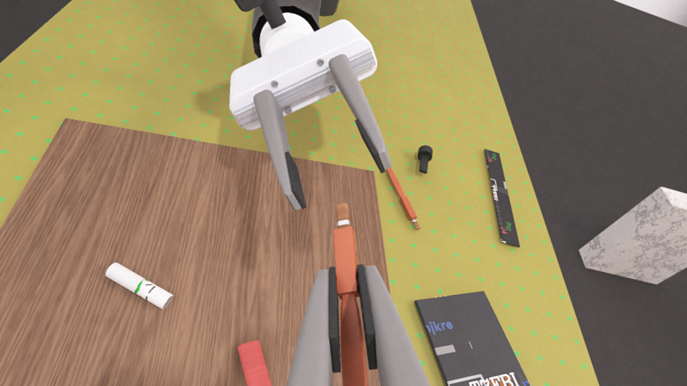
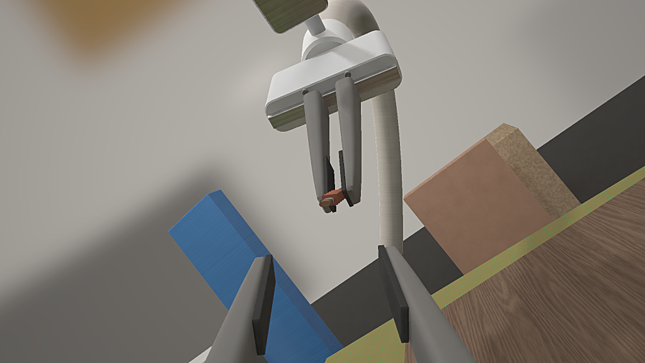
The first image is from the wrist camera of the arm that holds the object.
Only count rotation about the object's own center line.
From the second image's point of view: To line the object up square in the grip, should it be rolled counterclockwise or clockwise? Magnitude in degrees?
11 deg counterclockwise
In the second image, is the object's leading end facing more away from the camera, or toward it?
toward
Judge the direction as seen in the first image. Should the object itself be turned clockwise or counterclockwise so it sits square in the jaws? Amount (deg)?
11 deg clockwise
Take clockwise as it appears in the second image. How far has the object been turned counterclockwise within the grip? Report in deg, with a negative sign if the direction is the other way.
-11
